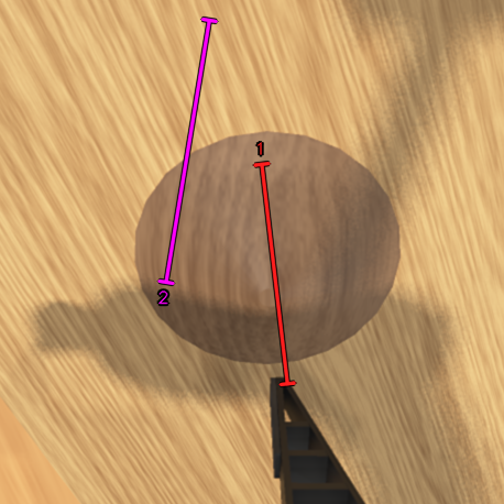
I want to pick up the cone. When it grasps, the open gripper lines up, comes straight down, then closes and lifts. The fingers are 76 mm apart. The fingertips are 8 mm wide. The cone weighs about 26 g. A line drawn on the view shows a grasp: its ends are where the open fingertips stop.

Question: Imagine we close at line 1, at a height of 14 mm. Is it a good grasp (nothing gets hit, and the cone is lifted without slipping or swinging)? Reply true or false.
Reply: false
